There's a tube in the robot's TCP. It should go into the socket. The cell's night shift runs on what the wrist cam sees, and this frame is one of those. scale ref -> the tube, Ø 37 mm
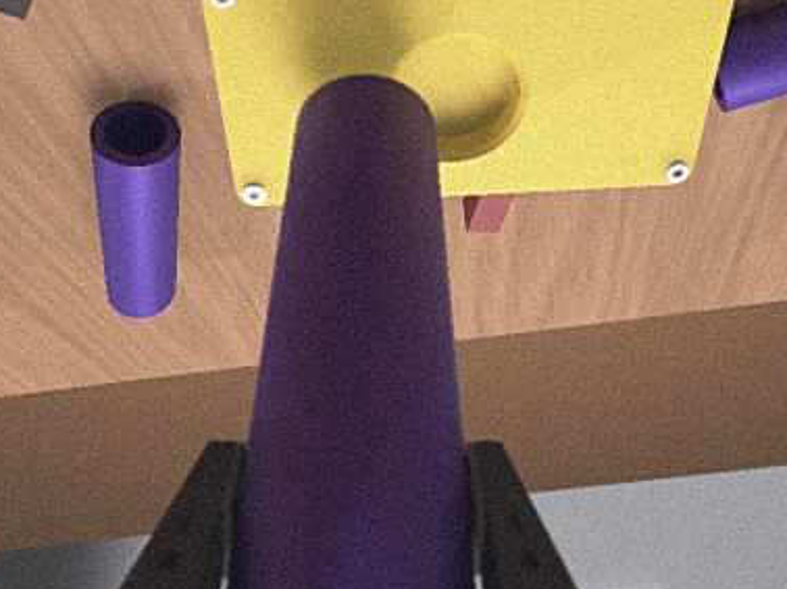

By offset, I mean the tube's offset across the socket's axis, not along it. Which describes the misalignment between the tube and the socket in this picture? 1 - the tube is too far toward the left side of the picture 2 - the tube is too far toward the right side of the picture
1

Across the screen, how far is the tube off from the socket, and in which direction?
25.4 mm to the left

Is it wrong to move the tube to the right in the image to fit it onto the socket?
No

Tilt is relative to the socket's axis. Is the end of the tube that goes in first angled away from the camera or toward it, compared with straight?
toward

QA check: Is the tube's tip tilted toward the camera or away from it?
The tip is tilted 5° toward the camera.

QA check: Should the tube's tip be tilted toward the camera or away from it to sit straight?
The tip should be tilted 5° away from the camera.

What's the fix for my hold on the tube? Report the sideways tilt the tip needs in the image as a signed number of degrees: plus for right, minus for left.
-3°

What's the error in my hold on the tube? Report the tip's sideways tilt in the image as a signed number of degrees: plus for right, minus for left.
3°

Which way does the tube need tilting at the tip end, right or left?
Left
